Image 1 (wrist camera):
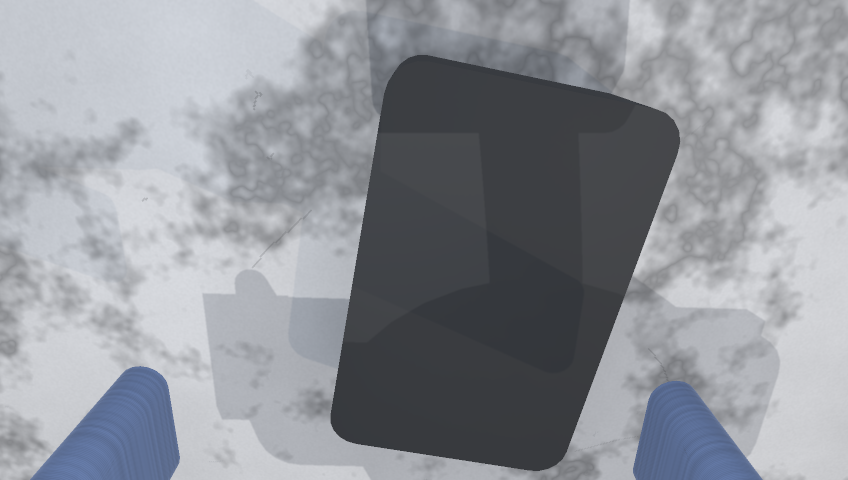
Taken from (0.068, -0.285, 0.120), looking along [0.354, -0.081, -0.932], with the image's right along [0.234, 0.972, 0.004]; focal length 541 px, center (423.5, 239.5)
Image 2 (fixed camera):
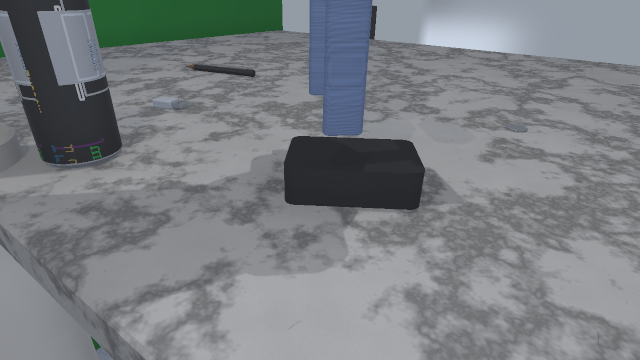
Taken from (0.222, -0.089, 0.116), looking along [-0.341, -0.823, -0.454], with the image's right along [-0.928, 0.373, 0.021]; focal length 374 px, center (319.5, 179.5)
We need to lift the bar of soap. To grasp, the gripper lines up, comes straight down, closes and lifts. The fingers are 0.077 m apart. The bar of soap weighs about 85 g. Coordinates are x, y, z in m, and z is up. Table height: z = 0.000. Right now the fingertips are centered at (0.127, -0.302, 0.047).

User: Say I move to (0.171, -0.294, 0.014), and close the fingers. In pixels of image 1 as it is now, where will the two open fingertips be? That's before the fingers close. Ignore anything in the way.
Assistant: (329, 459) and (634, 466)

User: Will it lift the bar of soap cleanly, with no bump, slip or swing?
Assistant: No
